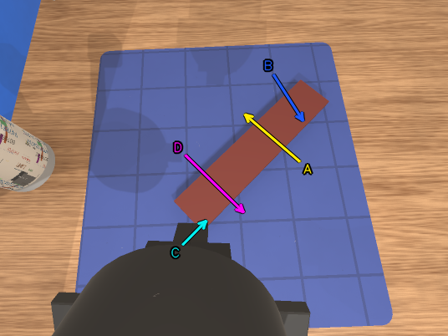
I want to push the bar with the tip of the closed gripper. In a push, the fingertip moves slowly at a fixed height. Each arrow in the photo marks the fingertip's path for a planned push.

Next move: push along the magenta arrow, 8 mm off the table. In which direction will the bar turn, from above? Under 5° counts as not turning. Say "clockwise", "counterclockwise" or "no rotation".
counterclockwise
